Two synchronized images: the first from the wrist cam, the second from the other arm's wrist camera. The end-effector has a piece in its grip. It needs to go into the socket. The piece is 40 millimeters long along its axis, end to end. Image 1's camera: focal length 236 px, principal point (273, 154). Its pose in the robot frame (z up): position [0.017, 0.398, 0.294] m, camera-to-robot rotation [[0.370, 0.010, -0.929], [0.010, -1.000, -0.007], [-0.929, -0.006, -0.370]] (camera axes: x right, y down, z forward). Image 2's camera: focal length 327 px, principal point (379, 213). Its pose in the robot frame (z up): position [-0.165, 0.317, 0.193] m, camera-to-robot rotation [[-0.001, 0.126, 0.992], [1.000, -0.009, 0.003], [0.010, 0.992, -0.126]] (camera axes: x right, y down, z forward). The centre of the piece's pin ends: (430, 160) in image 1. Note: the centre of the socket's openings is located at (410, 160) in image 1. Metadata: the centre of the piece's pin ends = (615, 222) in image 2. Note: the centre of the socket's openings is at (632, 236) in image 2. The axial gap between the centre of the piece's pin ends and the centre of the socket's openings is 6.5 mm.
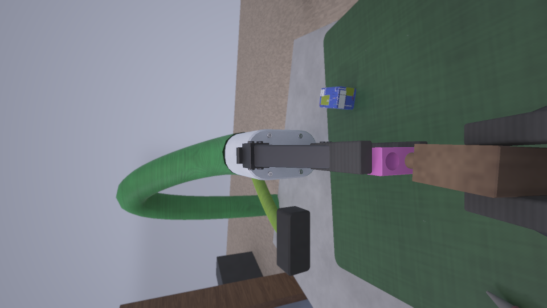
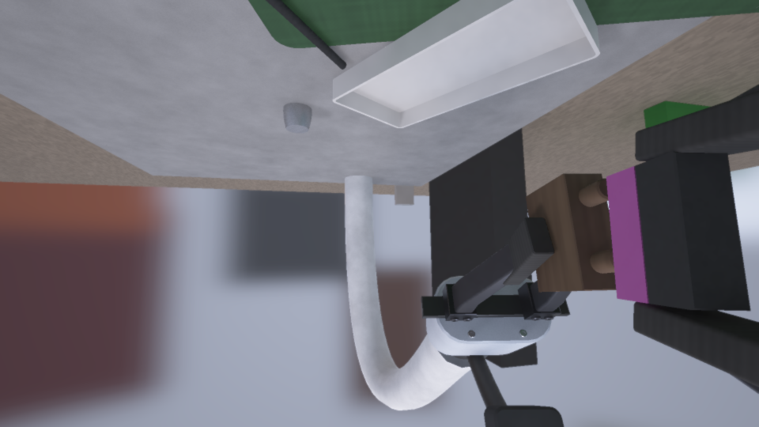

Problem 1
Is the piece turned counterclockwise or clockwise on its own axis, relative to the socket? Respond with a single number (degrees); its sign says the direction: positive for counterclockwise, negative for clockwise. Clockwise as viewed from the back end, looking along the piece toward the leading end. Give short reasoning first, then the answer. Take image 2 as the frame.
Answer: Across its leading end, its midline runs from (606, 178) to (625, 270)
Matched to the socket, that would run from (608, 178) to (623, 270)
So it's rolled about 2° clockwise
=> -2
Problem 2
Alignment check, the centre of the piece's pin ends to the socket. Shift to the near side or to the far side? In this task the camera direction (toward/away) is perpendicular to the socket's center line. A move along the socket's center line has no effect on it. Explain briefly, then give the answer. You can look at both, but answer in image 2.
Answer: Image 2: leading end at (615, 222), socket at (632, 236)
Image 1: leading end at (430, 160), socket at (410, 160)
Let g be the gap along the axis, d the offset away from image 2's camera, and s the offset downward in image 2
s ≈ -4.9 mm
In image 2 it looks 3.5 mm out along the axis: 0.61 g - 0.79 d - 0.03 s = 3.5
In image 1 it looks 8.2 mm out along the axis: 0.77 g + 0.06 d - 0.63 s = 8.2
Solving: g = 6.6 mm, d = 0.8 mm
=> Near side
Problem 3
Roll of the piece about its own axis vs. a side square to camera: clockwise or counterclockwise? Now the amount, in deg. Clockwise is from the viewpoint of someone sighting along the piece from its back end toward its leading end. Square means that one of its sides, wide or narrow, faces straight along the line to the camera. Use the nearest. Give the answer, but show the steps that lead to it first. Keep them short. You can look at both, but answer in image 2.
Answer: Across its leading end, its midline runs from (606, 178) to (625, 270)
Square to the camera, that would run from (595, 179) to (636, 268)
So it's rolled about 15° counterclockwise
=> Counterclockwise, 15°
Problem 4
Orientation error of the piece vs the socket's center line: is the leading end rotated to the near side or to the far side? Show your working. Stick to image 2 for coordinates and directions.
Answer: Leading end at (615, 222)
30 mm back along its center line: (561, 238)
If it were straight, that would be at (564, 231)
The difference has a component of 4.4 px to the near side
At about 2.38 px/mm, that's 4.4 / 2.38 = 1.8 mm
Its back end leans asin(1.8 / 30) = 3° that way, so its leading end points to the far side
=> Far side
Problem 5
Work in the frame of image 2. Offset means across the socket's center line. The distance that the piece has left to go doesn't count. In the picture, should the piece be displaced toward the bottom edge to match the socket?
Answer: Yes
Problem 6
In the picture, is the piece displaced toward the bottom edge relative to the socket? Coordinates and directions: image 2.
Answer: No
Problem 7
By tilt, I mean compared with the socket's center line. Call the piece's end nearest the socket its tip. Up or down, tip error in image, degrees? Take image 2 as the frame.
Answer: Up 5°
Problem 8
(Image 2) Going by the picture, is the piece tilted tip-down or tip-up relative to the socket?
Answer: tip-up
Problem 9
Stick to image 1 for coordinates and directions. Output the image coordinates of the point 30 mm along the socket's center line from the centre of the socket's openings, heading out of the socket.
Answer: (482, 163)
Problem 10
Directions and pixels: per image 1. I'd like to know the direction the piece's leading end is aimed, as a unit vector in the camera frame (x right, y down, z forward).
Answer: [-0.25, -0.06, 0.97]
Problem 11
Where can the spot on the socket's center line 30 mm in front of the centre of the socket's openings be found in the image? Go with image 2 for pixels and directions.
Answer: (574, 242)
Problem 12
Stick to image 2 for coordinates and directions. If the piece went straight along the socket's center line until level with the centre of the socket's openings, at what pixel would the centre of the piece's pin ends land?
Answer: (630, 220)
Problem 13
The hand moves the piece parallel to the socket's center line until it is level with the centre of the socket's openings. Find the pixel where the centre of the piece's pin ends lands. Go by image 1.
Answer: (418, 160)
